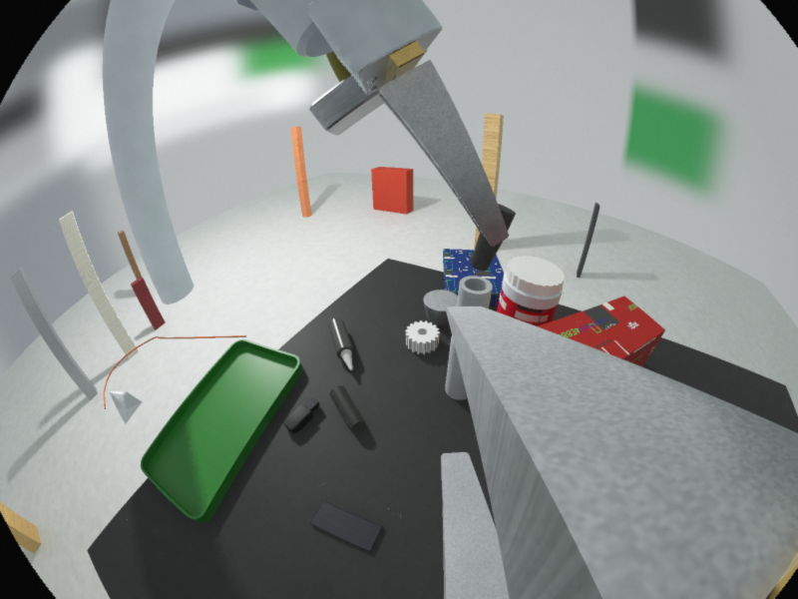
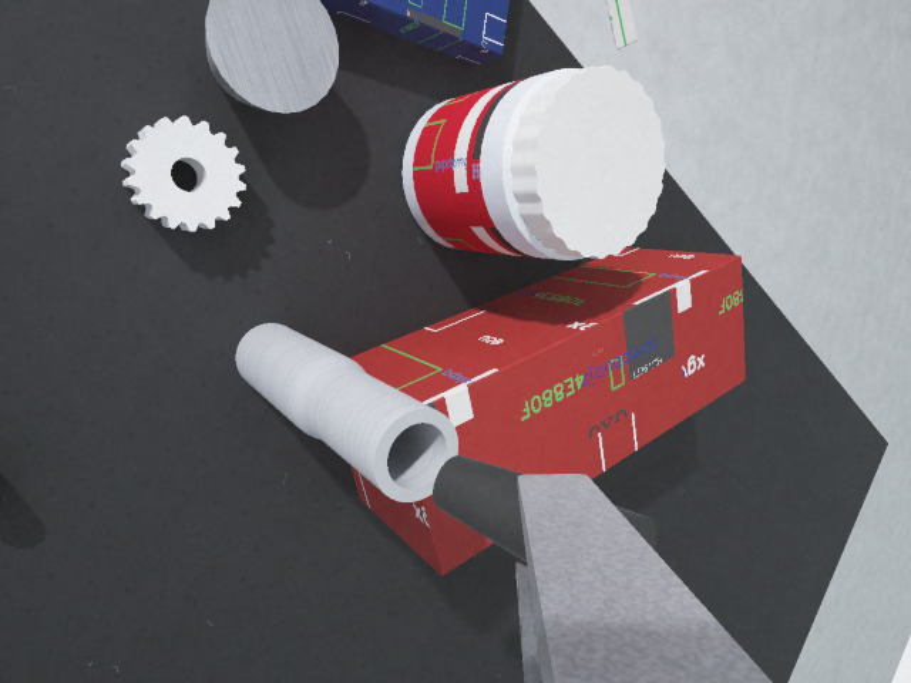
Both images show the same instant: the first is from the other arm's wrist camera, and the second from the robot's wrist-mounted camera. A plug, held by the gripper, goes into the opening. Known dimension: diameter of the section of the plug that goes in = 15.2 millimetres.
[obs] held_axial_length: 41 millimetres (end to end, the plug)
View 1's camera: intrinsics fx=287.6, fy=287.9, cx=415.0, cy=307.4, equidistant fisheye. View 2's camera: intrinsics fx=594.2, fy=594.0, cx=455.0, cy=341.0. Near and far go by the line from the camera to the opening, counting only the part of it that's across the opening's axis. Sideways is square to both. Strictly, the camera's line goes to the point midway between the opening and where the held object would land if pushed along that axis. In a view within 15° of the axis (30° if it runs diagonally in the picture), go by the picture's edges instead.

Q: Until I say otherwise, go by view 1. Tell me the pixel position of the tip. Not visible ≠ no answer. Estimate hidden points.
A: (478, 266)

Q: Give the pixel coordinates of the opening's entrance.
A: (475, 284)

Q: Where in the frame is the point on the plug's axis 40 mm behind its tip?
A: (502, 209)

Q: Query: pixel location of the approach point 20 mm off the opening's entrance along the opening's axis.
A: (479, 258)

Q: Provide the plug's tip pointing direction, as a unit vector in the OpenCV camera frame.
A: [-0.26, 0.76, 0.59]

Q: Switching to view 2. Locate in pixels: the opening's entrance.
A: (417, 455)

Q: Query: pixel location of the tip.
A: (452, 482)

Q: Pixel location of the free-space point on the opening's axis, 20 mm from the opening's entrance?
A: (467, 489)

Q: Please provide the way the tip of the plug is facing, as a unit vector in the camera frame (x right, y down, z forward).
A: [-0.75, -0.18, 0.64]

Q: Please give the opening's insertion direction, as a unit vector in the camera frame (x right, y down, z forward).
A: [-0.55, -0.18, 0.81]

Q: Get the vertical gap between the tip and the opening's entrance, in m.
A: 0.015 m

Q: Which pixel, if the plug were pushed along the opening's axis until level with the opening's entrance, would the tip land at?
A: (417, 459)

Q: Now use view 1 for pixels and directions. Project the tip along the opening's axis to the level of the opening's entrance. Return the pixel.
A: (476, 285)

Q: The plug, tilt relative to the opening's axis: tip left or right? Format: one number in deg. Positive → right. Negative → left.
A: -14.8

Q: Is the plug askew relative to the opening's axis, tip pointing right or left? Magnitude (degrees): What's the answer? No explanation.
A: Left, 14.8°

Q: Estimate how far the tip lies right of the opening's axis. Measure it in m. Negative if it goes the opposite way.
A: 0.000

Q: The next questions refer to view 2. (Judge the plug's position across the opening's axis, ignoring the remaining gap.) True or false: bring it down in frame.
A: False

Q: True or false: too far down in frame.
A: True
